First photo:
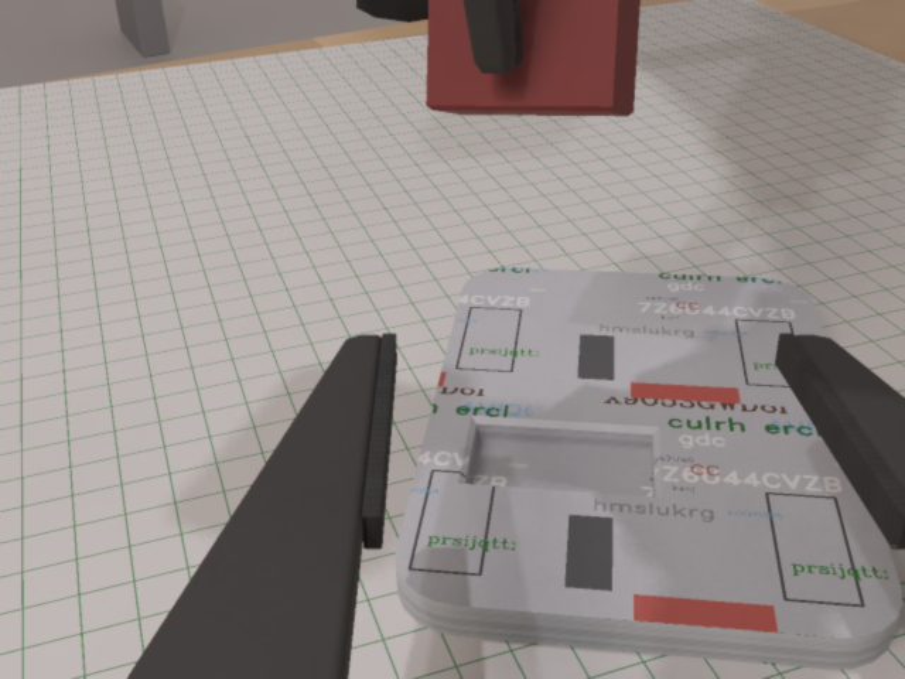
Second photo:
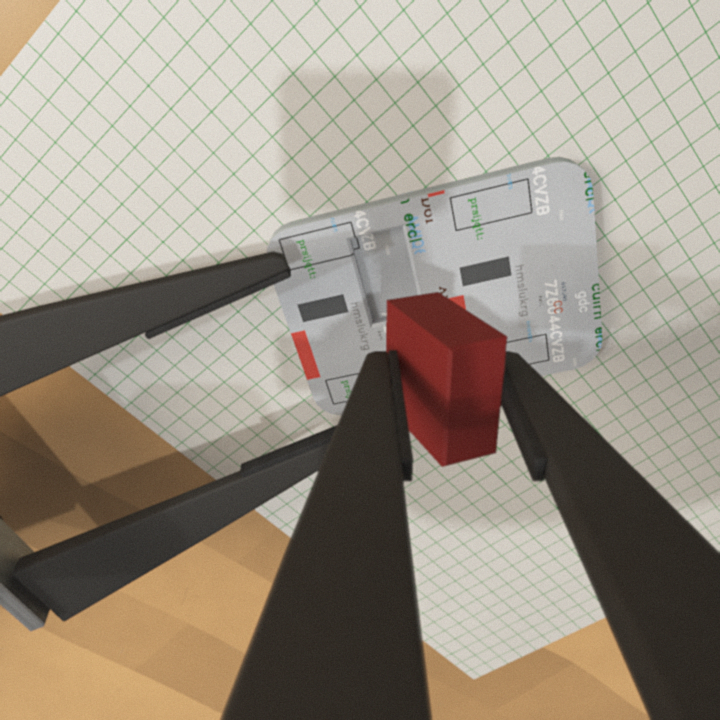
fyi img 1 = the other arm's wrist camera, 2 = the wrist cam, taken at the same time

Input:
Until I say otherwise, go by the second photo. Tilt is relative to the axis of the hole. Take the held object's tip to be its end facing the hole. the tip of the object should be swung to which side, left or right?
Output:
right
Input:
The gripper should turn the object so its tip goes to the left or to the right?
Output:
So the tip goes to the right.
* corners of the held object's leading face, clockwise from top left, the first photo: [431, 110], [608, 111], [628, 116], [461, 114]
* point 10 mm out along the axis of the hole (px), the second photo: [388, 292]
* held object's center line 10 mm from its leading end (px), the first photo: [533, 39]
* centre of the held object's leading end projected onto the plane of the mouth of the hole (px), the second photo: [398, 256]
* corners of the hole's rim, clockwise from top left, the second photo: [349, 240], [402, 227], [422, 314], [372, 325]
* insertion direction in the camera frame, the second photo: [0.01, -0.52, 0.85]
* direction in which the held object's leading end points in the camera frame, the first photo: [-0.03, 0.98, 0.17]
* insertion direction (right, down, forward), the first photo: [0.03, 0.84, 0.54]
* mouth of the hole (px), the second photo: [387, 278]
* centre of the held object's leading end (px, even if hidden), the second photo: [410, 348]
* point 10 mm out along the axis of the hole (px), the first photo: [563, 404]
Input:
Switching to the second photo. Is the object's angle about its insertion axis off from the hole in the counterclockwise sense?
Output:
No.
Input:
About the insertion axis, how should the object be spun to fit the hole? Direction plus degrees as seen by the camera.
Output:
CCW 14.4°
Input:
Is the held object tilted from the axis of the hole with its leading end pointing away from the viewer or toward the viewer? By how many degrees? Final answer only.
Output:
away, 2.9°
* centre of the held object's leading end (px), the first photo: [530, 113]
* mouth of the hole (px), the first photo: [561, 454]
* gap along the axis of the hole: 55.8 mm
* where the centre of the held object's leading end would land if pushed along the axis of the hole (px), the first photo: [524, 433]
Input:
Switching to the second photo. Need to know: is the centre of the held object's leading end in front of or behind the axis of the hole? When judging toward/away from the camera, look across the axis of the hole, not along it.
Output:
in front
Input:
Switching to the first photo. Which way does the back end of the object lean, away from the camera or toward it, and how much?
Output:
Away from the camera, 23.0 degrees.
